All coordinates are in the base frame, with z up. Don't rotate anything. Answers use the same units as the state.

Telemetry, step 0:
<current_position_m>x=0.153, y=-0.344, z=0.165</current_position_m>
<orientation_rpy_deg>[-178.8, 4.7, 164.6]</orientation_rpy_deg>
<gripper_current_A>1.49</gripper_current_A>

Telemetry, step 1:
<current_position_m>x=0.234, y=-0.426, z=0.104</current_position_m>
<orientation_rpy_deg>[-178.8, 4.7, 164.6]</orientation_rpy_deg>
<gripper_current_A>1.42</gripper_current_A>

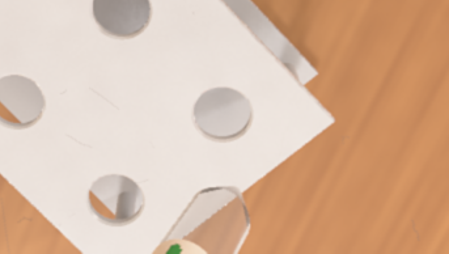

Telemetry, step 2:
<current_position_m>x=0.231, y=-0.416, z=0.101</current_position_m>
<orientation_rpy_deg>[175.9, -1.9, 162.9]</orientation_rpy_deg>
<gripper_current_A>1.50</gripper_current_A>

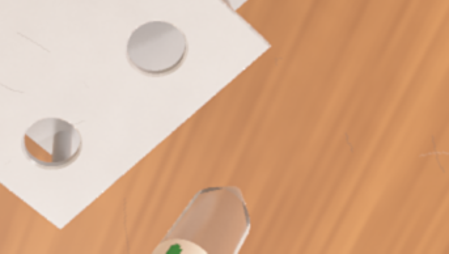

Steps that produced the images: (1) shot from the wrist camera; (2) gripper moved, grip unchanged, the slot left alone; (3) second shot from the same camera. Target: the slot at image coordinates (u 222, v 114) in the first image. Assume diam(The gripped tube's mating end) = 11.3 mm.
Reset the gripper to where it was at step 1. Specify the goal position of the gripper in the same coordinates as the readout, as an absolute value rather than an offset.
x=0.234, y=-0.426, z=0.104
